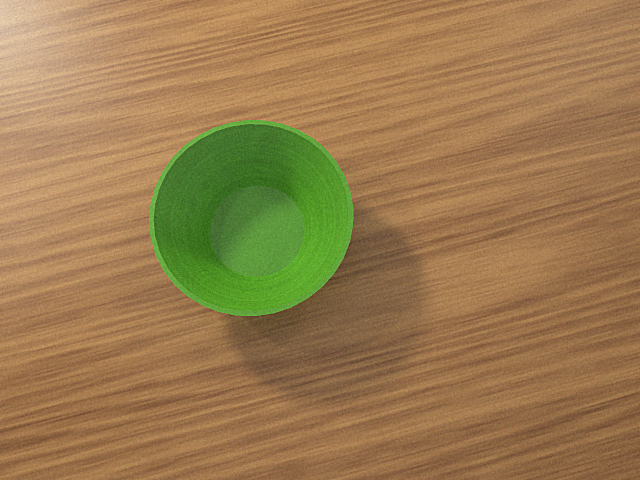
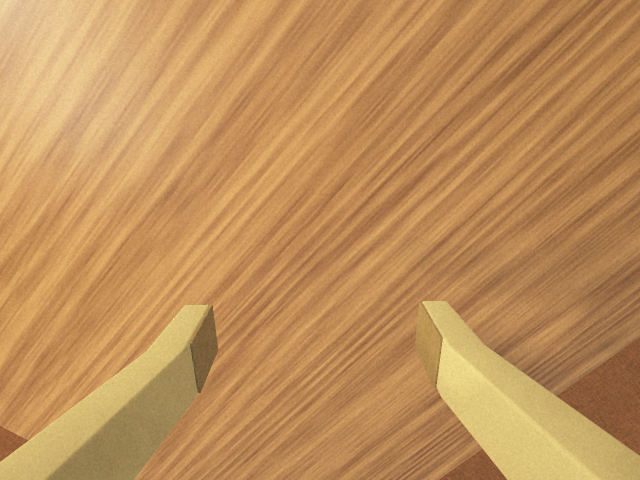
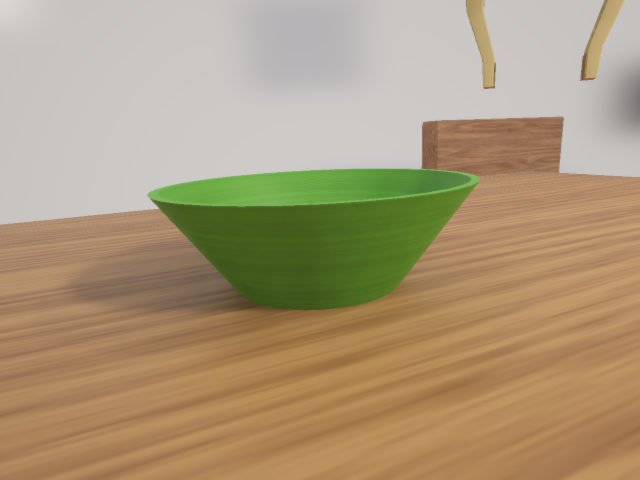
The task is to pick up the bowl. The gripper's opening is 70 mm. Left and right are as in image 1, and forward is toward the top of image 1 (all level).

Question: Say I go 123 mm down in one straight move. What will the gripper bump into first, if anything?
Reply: The table
